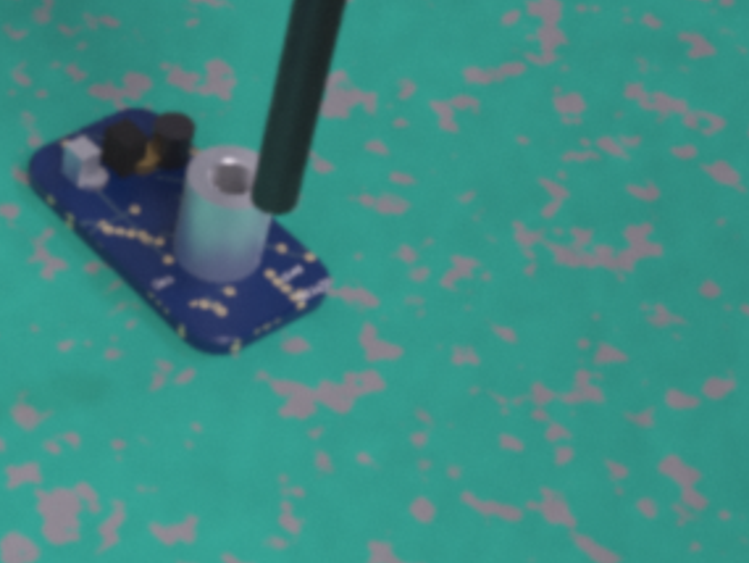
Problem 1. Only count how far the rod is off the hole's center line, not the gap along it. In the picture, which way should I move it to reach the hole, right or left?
left
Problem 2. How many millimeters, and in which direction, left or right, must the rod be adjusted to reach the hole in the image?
6.5 mm, left
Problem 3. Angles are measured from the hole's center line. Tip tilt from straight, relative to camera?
2° away from the camera.
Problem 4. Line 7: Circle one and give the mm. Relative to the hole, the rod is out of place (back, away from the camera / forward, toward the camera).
Forward, toward the camera, 19.0 mm
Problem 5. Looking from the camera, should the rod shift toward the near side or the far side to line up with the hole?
Far side
